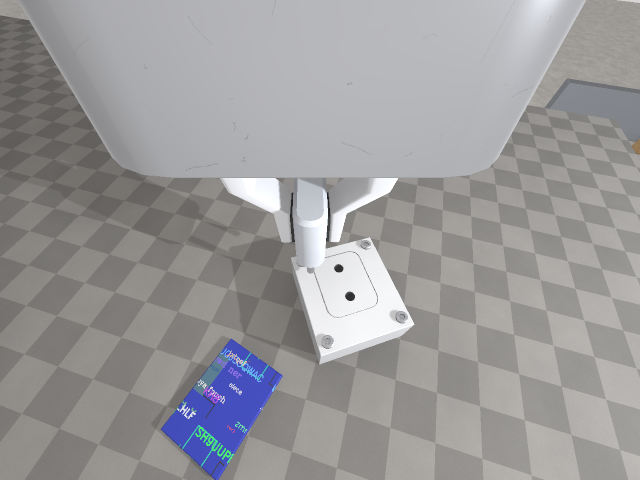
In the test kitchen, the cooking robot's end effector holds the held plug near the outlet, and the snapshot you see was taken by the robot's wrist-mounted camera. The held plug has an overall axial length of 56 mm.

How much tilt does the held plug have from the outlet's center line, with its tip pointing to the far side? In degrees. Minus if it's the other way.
-1
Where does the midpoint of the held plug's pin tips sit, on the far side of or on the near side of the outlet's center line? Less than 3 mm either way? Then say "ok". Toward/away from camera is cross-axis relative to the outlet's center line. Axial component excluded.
Far side
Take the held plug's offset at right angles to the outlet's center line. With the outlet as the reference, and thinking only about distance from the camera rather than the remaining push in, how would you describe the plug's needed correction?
Closer to the camera
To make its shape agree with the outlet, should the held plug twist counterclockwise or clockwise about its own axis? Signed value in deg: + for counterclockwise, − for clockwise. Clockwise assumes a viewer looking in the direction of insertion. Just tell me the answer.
16
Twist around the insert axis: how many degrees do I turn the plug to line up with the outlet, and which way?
16°, counterclockwise
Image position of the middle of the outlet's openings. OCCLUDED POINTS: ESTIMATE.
(344, 281)
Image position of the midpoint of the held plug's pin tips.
(310, 256)
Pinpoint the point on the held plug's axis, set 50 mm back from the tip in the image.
(310, 200)
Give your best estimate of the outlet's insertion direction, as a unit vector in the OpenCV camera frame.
[-0.03, 0.55, 0.83]
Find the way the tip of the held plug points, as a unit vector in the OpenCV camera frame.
[-0.02, 0.57, 0.82]
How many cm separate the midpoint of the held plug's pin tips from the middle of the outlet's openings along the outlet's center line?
0.4 cm
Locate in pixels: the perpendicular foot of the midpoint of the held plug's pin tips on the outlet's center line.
(345, 278)
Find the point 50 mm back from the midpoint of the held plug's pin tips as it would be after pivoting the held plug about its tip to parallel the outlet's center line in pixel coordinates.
(310, 202)
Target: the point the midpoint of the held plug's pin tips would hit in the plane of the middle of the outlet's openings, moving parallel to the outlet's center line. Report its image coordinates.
(310, 260)
